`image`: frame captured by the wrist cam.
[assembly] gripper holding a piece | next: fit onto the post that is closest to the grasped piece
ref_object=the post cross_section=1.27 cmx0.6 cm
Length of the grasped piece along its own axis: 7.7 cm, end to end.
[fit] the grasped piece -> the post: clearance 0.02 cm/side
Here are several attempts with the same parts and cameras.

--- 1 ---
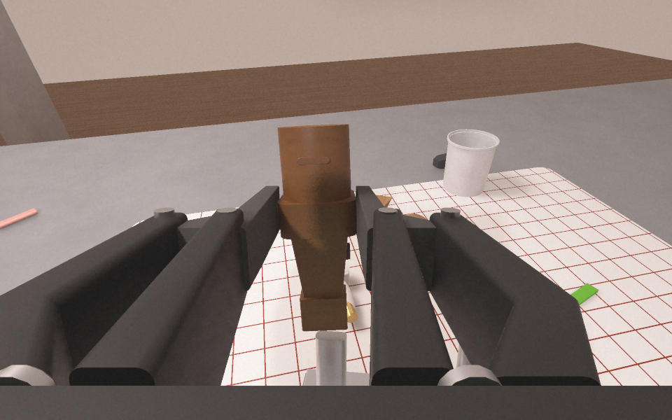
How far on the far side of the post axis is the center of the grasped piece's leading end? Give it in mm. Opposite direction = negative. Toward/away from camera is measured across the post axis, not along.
0.4

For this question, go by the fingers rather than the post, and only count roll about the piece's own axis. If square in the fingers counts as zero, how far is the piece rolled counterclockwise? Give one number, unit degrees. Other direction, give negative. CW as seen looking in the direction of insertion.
0

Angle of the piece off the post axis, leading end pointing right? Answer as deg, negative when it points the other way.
3
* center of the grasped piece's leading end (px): (325, 322)
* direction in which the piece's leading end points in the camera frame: [0.05, 0.96, 0.27]
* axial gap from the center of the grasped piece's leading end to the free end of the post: 5.9 mm

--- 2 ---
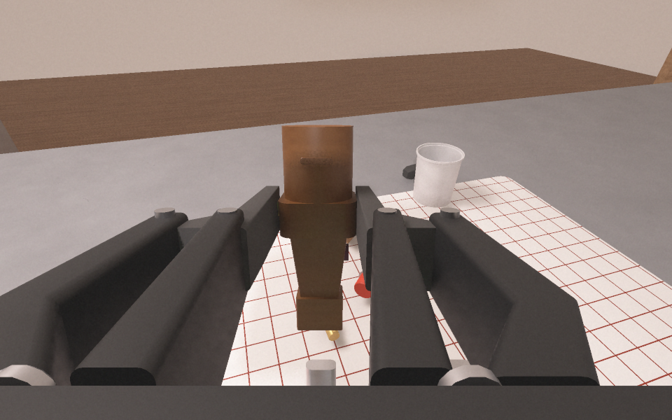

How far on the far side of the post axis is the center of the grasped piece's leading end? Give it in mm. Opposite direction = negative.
0.0

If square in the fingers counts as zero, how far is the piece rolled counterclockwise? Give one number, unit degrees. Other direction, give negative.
0

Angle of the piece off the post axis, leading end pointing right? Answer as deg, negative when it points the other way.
0
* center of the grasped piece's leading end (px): (320, 322)
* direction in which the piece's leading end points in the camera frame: [0.00, 0.96, 0.27]
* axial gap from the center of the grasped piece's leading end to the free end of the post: 20.3 mm

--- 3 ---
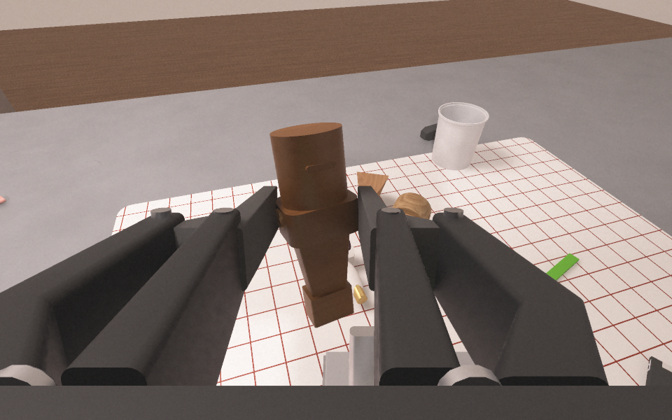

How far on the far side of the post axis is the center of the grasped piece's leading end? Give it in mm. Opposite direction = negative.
0.0

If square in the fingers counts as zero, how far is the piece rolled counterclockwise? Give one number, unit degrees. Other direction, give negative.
25

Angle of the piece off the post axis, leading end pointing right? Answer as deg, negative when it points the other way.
5
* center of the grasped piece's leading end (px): (330, 313)
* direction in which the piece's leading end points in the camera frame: [0.09, 0.91, 0.40]
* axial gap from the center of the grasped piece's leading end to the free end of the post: 9.1 mm

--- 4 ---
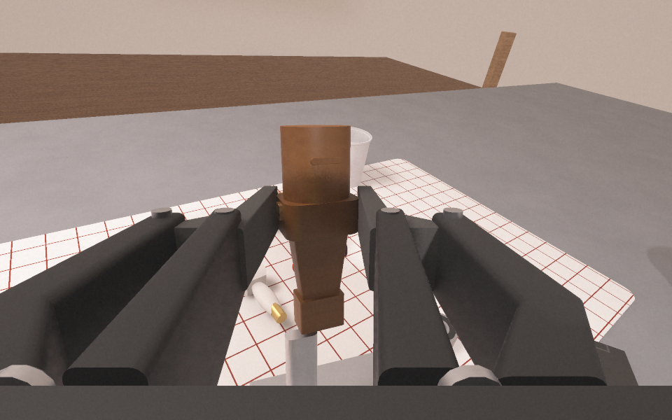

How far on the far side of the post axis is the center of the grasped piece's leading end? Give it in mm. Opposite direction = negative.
3.9

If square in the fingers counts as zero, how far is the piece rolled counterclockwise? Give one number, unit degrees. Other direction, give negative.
22

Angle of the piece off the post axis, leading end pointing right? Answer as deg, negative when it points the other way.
1
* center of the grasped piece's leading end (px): (318, 322)
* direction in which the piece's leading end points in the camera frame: [0.00, 0.96, 0.27]
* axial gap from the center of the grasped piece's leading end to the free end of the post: 1.9 mm

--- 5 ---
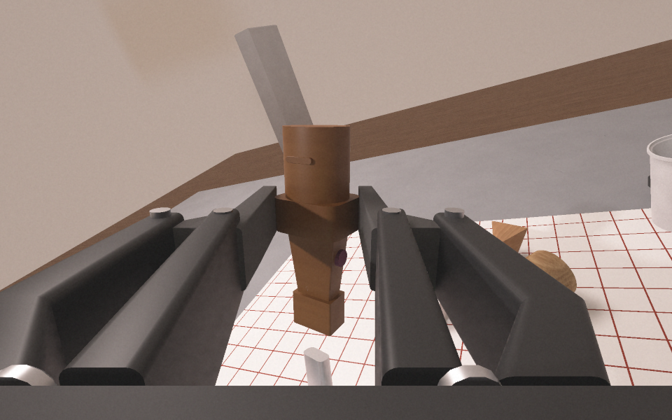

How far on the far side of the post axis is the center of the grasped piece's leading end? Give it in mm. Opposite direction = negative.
-4.9

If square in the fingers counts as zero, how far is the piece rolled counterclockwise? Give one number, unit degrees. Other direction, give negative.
-32

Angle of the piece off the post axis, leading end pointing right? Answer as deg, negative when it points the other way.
-5
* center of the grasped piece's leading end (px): (319, 322)
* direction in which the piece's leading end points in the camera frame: [0.00, 0.96, 0.27]
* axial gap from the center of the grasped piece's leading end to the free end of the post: 16.7 mm

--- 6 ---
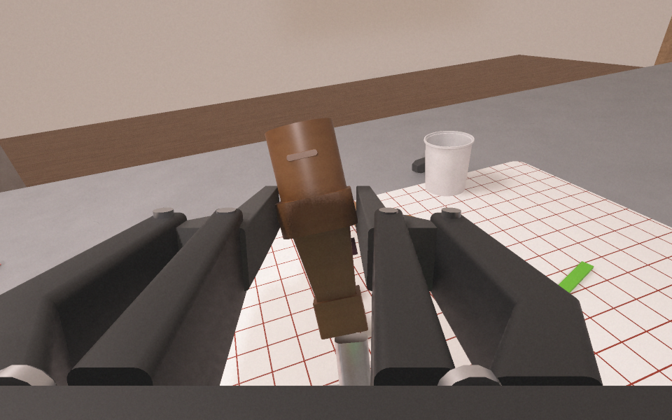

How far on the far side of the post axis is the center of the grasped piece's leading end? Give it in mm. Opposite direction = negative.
0.7

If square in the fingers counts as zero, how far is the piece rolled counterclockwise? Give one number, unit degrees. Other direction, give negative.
-1

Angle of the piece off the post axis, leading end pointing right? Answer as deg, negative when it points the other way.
7
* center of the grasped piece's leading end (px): (344, 328)
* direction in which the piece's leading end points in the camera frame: [0.22, 0.97, 0.12]
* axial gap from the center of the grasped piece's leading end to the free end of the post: 3.9 mm

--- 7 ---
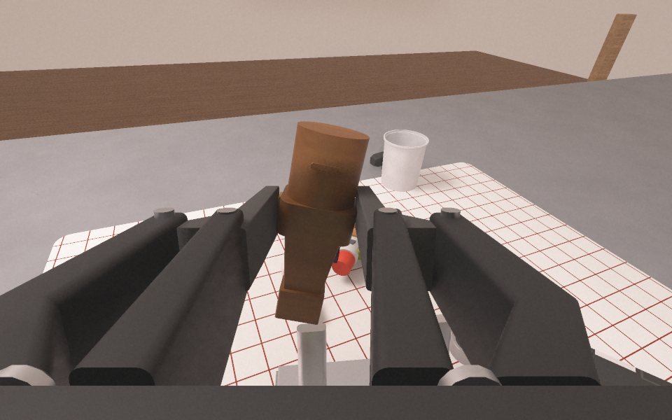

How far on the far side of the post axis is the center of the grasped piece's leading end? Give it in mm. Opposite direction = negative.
-1.3

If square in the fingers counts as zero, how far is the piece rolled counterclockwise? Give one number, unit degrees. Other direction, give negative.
-1

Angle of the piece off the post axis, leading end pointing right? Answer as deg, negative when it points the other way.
-11
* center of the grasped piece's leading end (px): (297, 312)
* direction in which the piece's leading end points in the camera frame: [-0.20, 0.90, 0.38]
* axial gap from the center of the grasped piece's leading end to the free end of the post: 8.4 mm

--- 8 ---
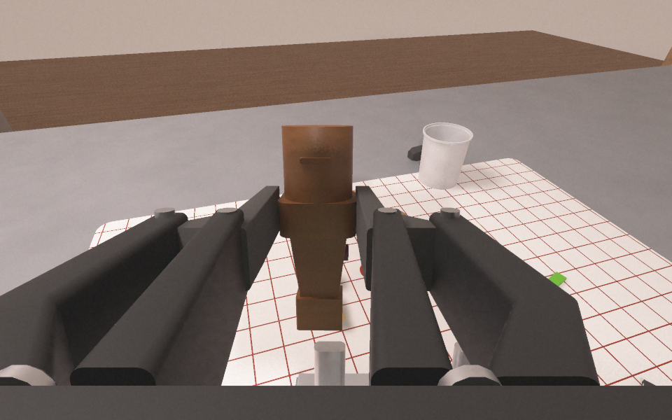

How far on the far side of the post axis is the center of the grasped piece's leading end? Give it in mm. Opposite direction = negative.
3.0

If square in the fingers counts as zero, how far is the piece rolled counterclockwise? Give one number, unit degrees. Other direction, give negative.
-1

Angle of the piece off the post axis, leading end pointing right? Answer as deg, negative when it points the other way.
0
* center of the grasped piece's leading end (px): (320, 322)
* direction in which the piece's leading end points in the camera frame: [0.00, 0.96, 0.27]
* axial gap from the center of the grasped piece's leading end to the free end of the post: 9.3 mm
